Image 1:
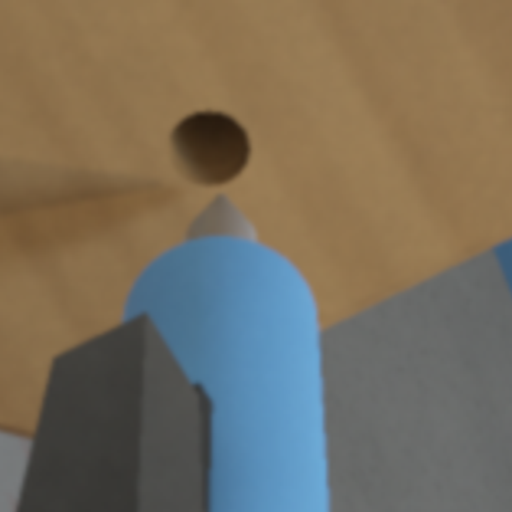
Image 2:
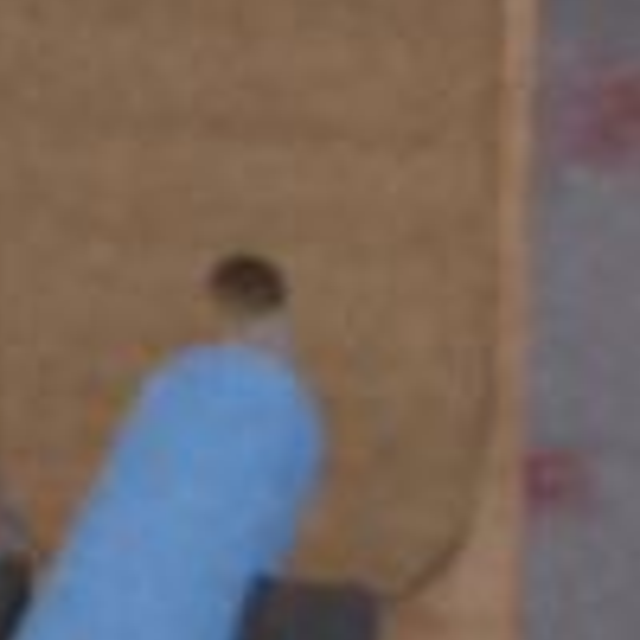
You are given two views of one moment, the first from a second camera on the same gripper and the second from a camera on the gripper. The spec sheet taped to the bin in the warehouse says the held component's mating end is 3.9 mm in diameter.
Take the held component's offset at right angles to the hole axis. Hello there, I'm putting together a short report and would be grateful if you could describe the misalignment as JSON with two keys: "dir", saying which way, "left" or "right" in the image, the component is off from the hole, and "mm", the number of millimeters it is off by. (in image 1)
{"dir": "right", "mm": 0.7}

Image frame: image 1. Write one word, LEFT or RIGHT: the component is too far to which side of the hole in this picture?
RIGHT

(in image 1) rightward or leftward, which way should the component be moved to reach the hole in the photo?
leftward

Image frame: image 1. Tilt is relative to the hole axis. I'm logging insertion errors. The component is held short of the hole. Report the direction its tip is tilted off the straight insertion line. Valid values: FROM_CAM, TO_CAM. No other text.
FROM_CAM

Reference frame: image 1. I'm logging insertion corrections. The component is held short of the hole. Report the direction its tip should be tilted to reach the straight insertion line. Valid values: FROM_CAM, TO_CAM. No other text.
TO_CAM

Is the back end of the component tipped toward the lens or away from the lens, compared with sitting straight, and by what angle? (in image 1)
Toward the lens, 3°

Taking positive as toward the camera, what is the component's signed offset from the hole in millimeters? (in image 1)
-1.9 mm

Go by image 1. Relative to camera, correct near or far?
Near

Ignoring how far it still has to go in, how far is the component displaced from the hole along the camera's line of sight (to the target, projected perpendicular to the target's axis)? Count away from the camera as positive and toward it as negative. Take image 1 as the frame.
+1.9 mm
